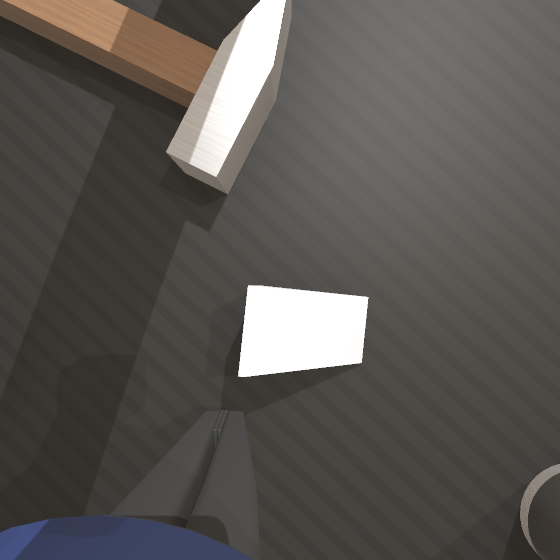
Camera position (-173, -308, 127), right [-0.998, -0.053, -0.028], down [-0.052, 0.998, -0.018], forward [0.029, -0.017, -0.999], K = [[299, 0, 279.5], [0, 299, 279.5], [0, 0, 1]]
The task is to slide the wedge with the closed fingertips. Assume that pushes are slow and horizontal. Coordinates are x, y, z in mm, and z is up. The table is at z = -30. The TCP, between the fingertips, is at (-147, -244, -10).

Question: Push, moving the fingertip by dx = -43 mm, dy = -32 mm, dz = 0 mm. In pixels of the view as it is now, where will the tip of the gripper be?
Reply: (322, 357)

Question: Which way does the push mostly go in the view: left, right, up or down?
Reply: right

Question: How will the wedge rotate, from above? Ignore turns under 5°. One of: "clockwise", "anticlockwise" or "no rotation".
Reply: anticlockwise

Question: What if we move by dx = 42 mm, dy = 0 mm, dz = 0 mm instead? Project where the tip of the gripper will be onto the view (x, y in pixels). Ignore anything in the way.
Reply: (134, 416)

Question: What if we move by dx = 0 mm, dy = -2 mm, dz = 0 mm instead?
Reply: (225, 417)

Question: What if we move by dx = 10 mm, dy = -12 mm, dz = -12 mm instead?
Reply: (211, 386)
